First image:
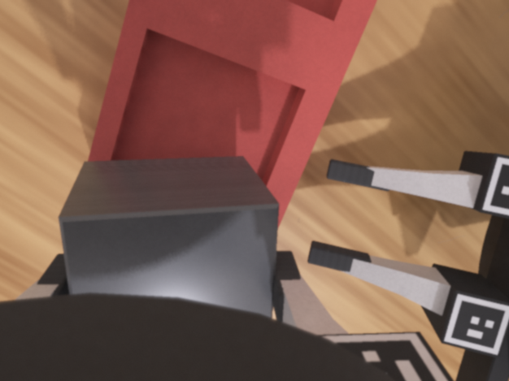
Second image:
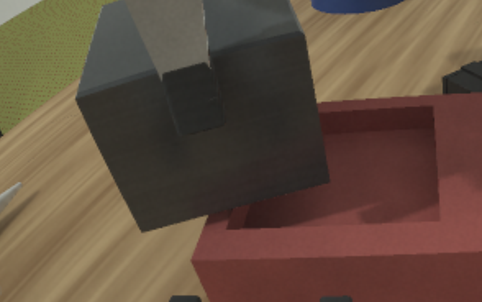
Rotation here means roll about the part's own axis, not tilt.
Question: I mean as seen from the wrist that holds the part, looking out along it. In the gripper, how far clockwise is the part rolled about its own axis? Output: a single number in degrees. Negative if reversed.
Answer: 0
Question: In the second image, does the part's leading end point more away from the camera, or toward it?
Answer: Away
